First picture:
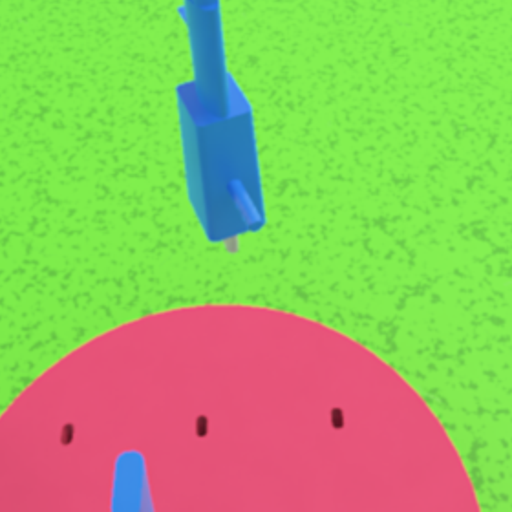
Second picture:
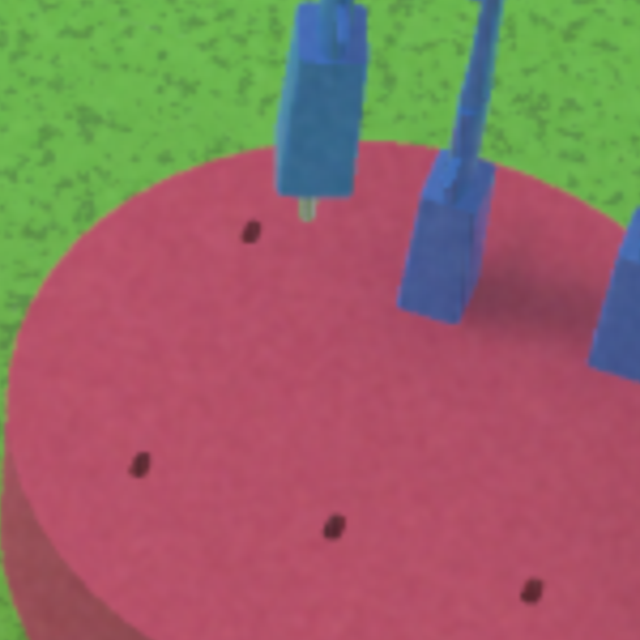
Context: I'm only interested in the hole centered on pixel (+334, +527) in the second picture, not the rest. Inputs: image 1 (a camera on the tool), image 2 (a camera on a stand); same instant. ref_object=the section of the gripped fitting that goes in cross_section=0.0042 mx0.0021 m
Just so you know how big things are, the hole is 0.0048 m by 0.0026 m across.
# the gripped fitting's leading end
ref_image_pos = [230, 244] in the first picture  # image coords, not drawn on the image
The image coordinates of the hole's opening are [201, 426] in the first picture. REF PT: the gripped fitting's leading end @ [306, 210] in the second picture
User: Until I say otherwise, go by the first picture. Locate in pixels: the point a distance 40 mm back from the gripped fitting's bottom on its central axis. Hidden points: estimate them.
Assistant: [207, 50]

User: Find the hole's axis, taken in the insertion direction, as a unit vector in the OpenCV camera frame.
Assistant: [0.07, 0.80, 0.60]

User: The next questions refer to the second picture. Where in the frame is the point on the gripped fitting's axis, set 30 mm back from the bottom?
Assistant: [331, 42]

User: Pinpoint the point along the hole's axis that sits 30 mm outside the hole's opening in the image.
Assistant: [358, 388]

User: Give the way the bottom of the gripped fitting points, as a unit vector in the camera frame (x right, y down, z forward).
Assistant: [0.00, 0.58, 0.81]

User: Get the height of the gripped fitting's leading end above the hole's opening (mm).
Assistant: 58.6 mm

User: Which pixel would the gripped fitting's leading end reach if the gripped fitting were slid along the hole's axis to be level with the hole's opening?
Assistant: [264, 495]

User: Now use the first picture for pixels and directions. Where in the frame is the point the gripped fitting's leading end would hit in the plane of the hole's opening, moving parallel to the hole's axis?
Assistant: [252, 430]

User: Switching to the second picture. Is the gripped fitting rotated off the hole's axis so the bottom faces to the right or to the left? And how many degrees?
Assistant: 0°

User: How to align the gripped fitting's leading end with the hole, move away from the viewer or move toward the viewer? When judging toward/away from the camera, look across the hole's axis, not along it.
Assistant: toward

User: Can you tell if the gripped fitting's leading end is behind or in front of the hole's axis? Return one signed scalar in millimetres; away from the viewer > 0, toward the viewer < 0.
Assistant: 3.7

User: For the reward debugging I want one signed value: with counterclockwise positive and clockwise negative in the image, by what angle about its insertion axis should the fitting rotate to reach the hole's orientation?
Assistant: -20°

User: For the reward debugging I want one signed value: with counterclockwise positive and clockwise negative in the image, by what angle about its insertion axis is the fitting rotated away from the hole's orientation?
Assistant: 20°
